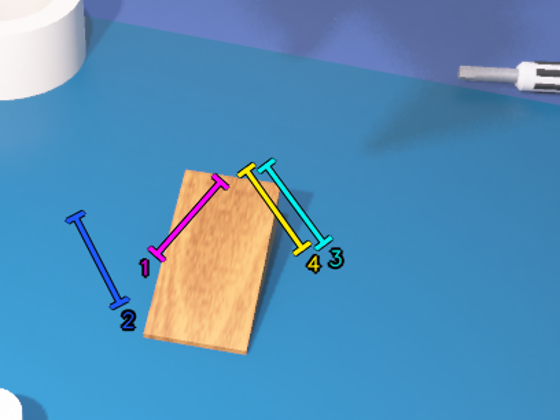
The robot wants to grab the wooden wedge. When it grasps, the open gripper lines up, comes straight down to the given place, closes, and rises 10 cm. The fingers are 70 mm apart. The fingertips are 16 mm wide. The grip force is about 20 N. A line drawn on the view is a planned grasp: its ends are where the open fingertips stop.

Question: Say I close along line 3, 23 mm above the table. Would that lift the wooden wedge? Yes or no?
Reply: No
